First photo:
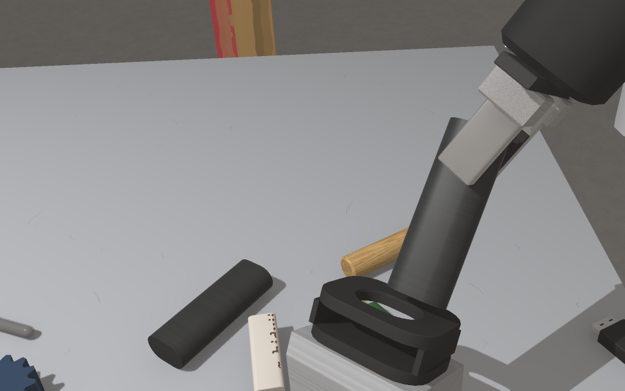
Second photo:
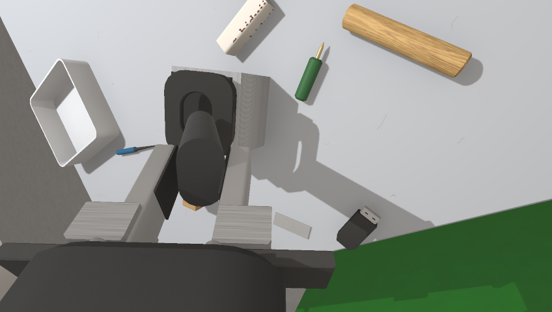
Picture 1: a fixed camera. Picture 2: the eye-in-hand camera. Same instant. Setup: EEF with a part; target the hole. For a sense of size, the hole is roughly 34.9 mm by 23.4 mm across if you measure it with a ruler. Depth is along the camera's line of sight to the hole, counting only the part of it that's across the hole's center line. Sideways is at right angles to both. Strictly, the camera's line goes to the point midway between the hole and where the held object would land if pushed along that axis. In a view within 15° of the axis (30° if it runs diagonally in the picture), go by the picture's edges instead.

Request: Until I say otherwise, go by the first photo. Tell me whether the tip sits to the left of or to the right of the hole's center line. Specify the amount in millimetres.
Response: 11.9 mm right
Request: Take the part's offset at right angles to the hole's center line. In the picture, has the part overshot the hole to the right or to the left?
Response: It has overshot to the right.
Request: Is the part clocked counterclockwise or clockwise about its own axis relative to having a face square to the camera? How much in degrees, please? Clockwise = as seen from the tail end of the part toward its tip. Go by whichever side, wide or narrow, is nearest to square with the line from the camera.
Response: 17° clockwise
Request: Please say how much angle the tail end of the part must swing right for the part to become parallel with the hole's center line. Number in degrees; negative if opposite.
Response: -5
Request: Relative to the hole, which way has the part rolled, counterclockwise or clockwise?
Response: counterclockwise
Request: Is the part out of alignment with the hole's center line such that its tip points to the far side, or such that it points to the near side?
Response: near side
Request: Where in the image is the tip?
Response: (416, 296)
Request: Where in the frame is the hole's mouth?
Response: (389, 303)
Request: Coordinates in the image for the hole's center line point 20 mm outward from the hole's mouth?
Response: (399, 266)
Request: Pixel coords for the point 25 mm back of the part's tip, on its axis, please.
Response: (434, 249)
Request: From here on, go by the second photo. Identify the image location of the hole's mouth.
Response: (196, 116)
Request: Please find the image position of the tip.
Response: (201, 131)
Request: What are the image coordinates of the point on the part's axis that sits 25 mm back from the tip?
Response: (201, 139)
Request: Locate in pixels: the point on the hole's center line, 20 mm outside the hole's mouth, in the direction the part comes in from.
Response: (188, 119)
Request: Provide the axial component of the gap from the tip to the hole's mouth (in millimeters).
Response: 7.0
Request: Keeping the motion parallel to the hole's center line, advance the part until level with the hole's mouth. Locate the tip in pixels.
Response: (203, 130)
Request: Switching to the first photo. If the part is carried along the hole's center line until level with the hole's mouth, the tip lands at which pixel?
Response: (412, 309)
